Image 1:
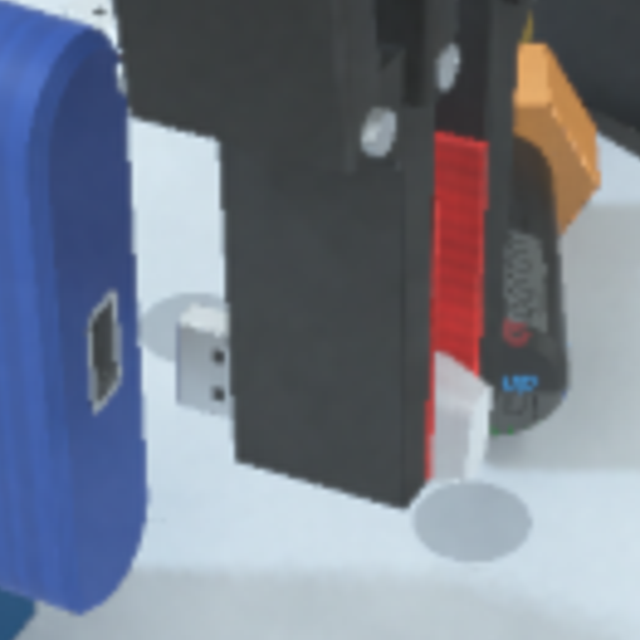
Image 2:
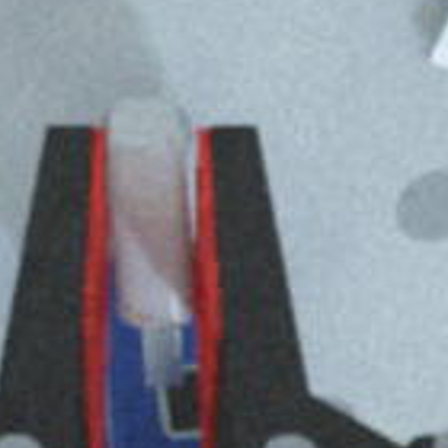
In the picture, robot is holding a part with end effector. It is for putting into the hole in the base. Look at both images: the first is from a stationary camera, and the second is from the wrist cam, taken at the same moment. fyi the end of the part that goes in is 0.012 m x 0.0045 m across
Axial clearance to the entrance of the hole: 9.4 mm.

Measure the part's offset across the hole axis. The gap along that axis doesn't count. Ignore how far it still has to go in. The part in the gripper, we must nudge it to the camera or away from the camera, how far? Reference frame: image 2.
Away from the camera, 1.3 mm.
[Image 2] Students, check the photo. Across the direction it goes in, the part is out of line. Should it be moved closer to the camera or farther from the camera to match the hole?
Farther
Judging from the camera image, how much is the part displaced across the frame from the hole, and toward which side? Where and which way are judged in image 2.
2.9 mm toward the left
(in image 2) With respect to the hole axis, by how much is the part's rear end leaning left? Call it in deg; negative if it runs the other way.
4
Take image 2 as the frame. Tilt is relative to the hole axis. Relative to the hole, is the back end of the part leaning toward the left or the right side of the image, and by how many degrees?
Toward the left side, 4 degrees
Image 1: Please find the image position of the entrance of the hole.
(103, 352)
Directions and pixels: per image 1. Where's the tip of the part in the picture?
(183, 354)
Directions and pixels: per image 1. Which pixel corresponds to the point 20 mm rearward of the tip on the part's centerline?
(335, 395)
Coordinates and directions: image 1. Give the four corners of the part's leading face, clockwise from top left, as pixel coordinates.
(191, 301), (190, 386), (175, 405), (175, 321)
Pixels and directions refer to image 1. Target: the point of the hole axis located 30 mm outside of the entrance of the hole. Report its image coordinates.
(323, 425)
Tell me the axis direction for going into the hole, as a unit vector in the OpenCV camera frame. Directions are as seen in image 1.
[-0.89, -0.36, 0.28]
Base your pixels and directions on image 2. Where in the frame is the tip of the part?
(164, 357)
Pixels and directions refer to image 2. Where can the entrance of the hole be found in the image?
(185, 400)
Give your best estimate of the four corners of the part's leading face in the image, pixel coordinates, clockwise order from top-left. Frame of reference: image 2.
(148, 329), (180, 327), (182, 386), (148, 388)
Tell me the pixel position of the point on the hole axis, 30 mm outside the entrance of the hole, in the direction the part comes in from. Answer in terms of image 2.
(187, 231)
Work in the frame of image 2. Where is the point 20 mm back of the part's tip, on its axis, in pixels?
(153, 242)
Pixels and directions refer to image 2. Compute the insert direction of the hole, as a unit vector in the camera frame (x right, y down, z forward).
[-0.01, 0.93, 0.37]
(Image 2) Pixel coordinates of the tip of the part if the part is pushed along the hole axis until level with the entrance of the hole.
(164, 406)
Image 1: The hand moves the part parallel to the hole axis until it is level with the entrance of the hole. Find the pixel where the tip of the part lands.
(115, 331)
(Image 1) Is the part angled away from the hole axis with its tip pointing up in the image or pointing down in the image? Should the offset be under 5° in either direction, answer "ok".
ok
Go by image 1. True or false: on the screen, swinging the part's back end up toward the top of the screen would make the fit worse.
True
